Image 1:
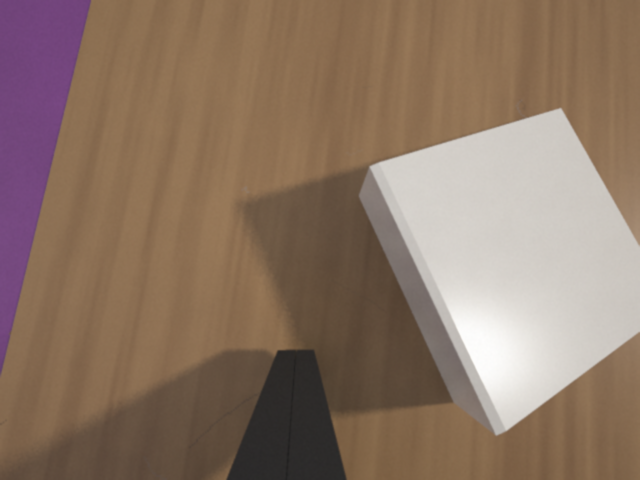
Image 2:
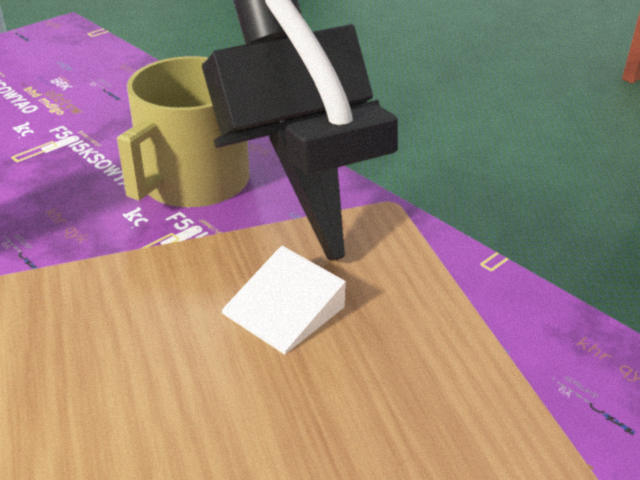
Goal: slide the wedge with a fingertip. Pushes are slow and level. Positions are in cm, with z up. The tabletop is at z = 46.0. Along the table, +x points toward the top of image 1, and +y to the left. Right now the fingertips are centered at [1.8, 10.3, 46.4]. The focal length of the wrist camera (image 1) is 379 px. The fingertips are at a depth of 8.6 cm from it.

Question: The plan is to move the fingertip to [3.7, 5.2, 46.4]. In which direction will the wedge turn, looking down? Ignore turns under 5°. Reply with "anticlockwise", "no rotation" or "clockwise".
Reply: anticlockwise
